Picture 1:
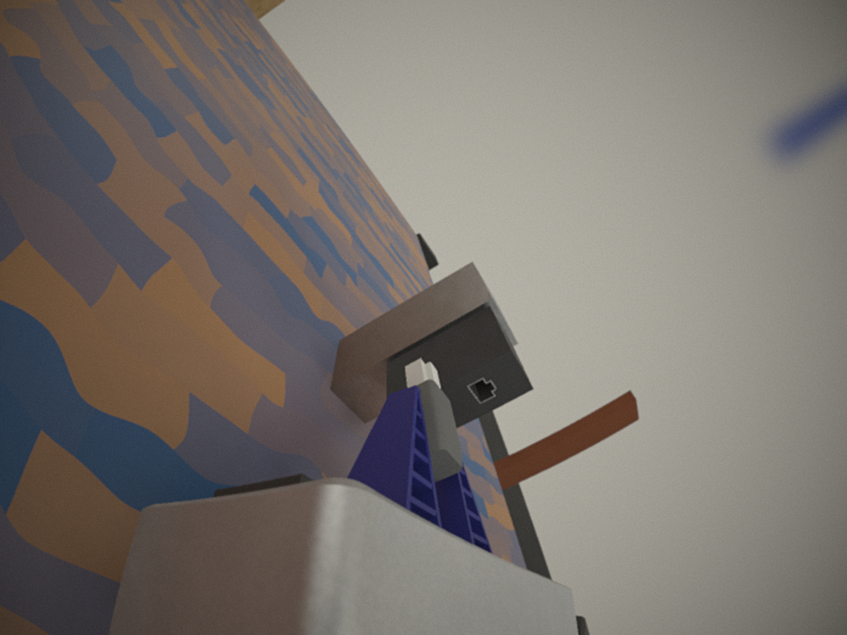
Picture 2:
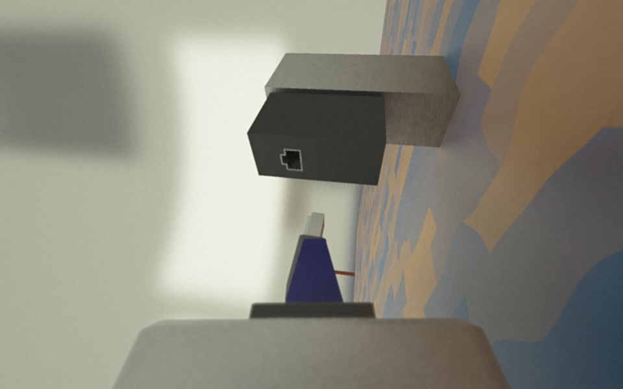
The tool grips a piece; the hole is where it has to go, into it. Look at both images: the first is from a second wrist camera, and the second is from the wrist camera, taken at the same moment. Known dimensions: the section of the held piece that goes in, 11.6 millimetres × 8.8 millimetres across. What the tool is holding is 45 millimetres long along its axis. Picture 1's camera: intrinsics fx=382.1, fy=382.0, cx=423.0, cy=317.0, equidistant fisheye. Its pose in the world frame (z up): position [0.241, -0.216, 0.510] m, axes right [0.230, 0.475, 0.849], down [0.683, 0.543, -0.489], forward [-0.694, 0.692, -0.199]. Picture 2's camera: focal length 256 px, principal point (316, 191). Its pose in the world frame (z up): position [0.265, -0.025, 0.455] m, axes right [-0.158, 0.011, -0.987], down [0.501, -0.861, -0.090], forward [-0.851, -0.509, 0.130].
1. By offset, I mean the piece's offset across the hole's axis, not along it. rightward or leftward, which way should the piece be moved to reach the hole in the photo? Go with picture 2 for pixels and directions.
leftward
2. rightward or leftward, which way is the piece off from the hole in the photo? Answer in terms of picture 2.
rightward
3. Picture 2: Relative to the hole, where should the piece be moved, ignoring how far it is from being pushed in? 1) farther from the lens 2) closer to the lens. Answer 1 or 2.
2
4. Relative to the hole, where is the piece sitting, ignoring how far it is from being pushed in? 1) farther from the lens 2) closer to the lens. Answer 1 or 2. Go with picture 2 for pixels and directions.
1
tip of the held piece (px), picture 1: (420, 372)
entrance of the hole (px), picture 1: (481, 391)
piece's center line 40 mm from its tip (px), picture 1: (434, 453)
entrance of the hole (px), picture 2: (293, 160)
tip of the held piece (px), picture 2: (318, 219)
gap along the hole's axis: 10 mm
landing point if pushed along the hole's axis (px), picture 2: (321, 204)
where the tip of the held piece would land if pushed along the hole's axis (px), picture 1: (418, 356)
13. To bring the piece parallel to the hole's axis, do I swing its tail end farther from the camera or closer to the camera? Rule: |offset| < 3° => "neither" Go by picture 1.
neither
